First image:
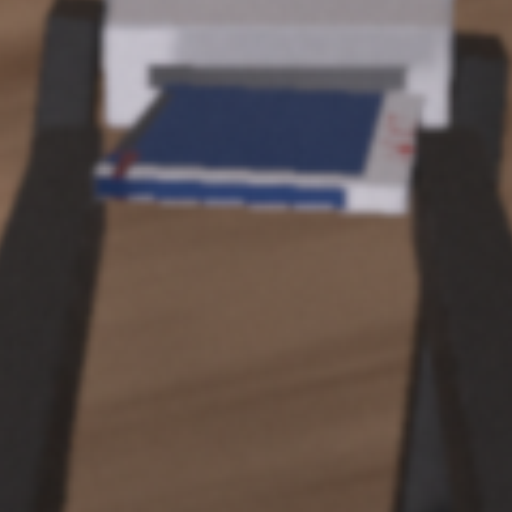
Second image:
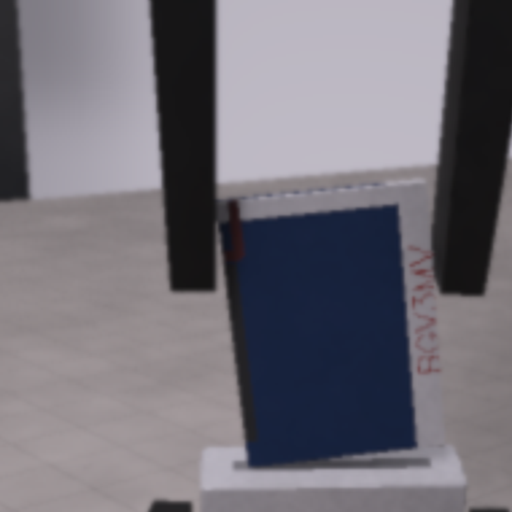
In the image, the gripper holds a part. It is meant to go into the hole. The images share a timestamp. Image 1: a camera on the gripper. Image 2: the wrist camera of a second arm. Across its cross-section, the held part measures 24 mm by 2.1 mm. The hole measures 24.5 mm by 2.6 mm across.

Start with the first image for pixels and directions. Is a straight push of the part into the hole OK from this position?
No. Tilt the part's tail end 6 deg to the right and 9 deg further from the camera, pivoting on its leading end. Shift the part 1.5 mm to the left and 1.2 mm nearer to the camera. Then push it straight in.
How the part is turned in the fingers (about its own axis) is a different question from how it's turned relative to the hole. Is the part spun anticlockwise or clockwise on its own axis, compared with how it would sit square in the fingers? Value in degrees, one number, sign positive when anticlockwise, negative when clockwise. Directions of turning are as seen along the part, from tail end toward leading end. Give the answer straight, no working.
-1
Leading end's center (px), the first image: [293, 99]
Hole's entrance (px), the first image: [277, 78]
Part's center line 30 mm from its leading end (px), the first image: [251, 186]
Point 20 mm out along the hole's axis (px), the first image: [275, 165]
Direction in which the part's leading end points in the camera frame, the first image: [0.10, -0.17, 0.98]
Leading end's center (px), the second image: [346, 454]
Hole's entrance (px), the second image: [332, 464]
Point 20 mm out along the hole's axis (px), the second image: [337, 312]
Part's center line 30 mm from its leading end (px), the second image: [322, 207]
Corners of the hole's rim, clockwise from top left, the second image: [232, 460], [429, 458], [432, 467], [232, 470]
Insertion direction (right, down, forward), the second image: [-0.04, 0.90, 0.43]
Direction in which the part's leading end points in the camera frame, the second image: [0.09, 0.95, 0.30]
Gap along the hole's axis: 2.0 mm
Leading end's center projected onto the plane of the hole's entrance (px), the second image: [345, 468]
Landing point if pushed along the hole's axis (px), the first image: [293, 91]
